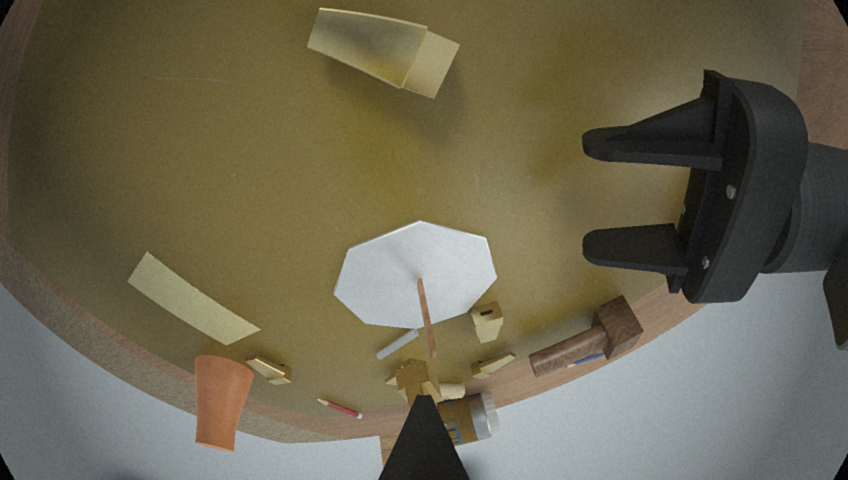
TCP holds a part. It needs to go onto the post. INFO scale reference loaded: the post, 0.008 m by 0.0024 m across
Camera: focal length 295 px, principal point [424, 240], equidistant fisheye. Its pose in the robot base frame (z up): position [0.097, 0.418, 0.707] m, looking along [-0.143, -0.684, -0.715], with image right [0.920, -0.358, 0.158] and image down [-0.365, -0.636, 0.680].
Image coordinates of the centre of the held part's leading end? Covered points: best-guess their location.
[417, 376]
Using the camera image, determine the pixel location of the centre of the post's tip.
[433, 355]
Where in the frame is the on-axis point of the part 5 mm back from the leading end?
[419, 385]
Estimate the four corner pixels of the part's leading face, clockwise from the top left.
[394, 369], [425, 359], [438, 381], [410, 389]
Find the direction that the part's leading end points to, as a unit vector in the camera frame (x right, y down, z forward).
[-0.17, -0.50, 0.85]
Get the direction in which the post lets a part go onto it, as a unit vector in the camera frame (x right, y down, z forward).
[-0.16, -0.68, 0.72]
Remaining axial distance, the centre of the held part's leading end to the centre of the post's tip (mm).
9.3 mm
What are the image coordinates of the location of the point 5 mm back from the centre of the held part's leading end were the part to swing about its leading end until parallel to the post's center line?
[419, 386]
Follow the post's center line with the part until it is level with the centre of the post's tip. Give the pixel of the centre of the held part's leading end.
[414, 357]
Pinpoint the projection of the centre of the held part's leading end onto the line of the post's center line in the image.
[437, 374]
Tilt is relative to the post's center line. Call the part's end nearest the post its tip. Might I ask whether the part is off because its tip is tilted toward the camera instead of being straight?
No
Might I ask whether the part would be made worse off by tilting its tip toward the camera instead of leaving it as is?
No
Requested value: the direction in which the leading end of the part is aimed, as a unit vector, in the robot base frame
[-0.09, -0.21, -0.97]
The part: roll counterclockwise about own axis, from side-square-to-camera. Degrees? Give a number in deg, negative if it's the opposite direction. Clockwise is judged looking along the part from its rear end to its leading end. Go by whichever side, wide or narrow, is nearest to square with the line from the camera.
14
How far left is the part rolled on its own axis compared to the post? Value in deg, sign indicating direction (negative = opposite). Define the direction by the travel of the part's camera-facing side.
19
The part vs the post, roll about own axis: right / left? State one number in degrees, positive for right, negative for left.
-19
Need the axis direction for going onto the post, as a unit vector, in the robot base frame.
[0.00, 0.00, -1.00]
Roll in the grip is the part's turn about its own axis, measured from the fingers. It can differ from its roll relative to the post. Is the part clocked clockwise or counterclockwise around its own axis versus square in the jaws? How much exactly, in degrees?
19° counterclockwise
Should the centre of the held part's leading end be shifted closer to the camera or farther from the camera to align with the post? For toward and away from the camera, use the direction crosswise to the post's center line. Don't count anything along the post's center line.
farther
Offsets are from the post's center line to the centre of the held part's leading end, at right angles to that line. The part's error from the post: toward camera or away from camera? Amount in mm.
Toward camera, 1.8 mm.
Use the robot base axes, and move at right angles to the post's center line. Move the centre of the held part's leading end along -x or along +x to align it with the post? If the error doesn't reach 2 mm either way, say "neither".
+x
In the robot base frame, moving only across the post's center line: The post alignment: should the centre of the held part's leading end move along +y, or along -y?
-y
